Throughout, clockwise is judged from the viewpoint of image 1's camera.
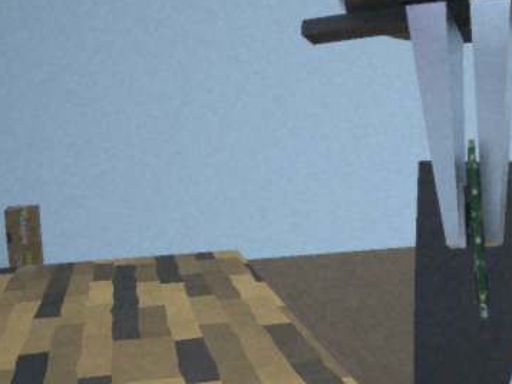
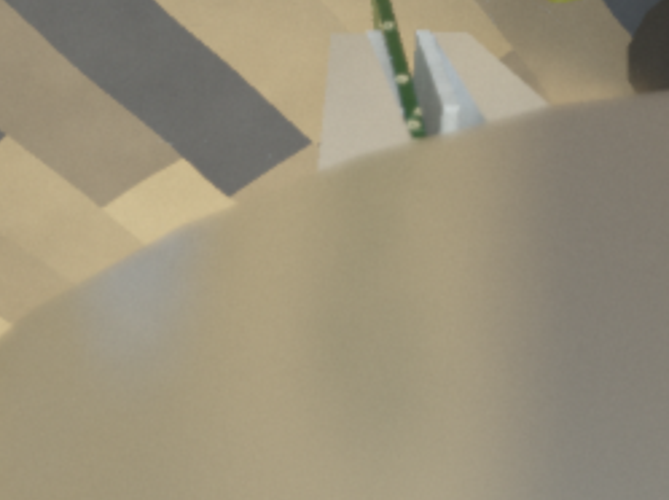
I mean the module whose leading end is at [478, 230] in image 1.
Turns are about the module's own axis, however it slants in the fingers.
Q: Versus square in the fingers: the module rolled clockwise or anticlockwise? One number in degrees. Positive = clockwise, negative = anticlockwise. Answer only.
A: -1
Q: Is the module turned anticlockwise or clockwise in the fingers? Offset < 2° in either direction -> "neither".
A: neither
